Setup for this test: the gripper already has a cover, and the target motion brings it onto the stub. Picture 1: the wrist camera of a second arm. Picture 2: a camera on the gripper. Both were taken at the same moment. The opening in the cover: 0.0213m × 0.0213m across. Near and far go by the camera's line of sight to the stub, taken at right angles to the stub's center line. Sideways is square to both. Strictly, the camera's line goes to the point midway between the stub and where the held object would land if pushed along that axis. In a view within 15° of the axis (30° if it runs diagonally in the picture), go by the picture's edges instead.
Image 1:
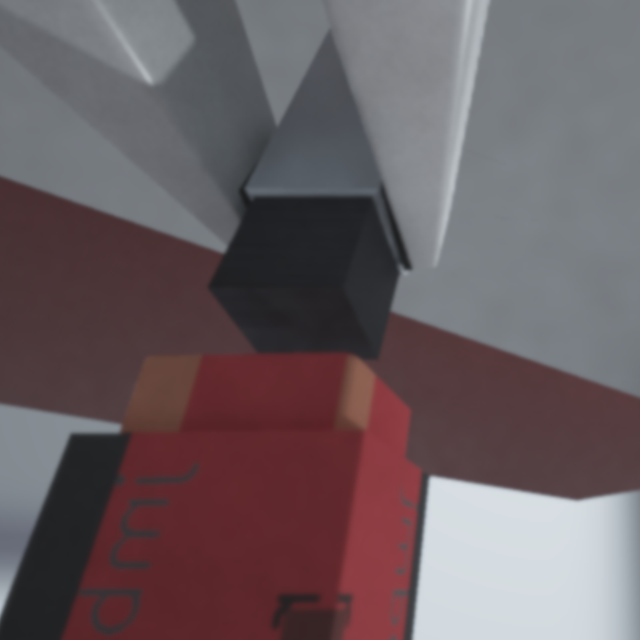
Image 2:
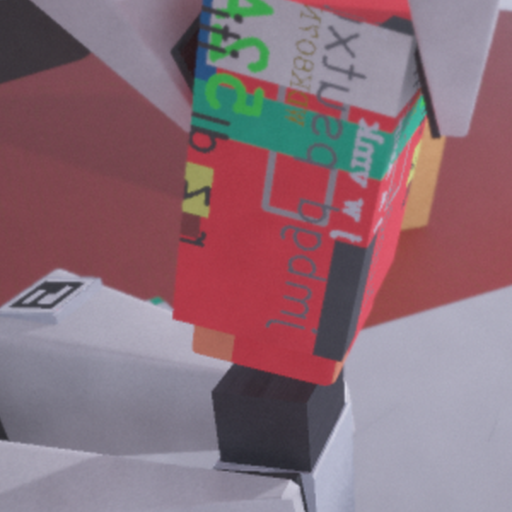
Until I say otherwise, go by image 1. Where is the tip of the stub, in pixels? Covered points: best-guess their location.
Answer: [299, 326]

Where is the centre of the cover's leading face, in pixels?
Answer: [294, 386]

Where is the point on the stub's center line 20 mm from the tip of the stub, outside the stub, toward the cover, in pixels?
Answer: [254, 449]

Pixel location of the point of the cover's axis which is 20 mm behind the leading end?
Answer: [261, 533]

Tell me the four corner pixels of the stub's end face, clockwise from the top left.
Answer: [206, 287], [343, 288], [378, 360], [262, 359]

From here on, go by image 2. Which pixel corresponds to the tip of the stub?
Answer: [281, 364]

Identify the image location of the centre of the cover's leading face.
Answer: [290, 325]

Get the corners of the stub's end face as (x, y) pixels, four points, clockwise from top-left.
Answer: [258, 330], [342, 339], [306, 403], [211, 391]

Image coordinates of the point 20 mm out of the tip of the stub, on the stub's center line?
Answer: [274, 286]

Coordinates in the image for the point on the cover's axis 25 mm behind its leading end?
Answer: [307, 226]

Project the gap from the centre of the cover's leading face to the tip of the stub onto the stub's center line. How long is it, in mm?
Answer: 9.5 mm

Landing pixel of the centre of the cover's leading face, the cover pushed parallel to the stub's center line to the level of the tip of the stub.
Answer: [292, 360]

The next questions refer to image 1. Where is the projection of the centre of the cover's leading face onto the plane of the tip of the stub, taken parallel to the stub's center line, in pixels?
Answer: [312, 333]

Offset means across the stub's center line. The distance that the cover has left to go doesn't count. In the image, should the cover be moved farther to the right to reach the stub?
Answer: No

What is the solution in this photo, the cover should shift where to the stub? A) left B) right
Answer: A

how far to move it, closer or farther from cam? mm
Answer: closer, 1.0 mm

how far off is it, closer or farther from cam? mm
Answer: farther, 1.0 mm

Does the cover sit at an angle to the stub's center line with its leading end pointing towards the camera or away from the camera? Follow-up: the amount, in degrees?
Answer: 9.6° towards

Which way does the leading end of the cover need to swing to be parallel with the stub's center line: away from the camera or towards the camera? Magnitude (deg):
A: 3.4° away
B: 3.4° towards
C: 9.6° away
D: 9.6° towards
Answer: C

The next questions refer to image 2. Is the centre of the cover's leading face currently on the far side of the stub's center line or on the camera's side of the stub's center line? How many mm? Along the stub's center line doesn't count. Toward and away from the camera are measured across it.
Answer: 0.4 mm to the far side
